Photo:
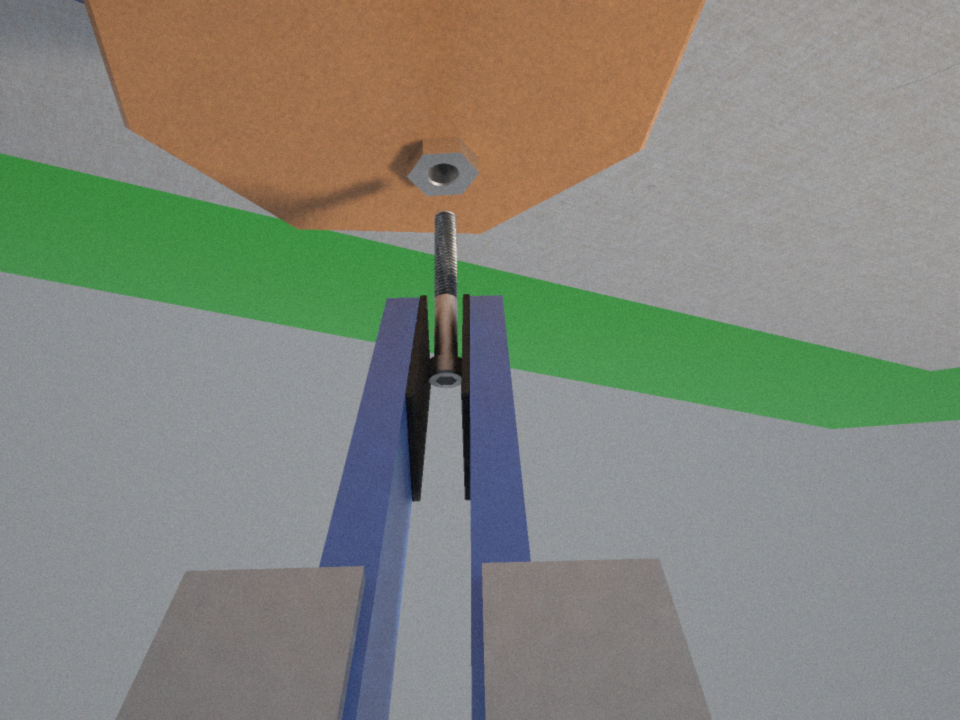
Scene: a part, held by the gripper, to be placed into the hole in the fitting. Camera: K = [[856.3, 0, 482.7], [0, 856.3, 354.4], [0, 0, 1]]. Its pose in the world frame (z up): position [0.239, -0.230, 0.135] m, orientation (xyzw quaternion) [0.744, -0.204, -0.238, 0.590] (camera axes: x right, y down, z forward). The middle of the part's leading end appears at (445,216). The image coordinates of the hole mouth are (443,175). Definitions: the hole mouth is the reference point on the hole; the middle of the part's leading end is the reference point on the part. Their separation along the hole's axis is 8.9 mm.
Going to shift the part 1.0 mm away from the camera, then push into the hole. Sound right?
No. That move goes the wrong way. Swing the part's rear end 2° right, pivoting on its tip. Shift the part 1.0 mm toward the camera. Then slide it straight in.
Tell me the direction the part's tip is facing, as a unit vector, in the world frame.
[-0.29, -0.17, -0.94]
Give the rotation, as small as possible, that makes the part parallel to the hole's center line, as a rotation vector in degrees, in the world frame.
[1, 2, -1]
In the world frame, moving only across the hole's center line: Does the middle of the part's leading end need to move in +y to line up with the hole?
yes
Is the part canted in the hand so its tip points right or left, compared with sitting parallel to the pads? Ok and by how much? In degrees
0°
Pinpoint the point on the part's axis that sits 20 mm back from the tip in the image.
(445,312)
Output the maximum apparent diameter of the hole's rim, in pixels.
30
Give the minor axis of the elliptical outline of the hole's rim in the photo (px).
20
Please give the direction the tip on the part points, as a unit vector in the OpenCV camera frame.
[-0.03, -0.88, 0.48]
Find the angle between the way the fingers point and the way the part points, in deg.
37
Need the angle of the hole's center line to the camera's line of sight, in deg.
49
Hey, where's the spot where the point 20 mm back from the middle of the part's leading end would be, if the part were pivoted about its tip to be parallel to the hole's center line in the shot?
(450,311)
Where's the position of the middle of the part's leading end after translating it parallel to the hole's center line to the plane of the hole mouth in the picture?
(443,178)
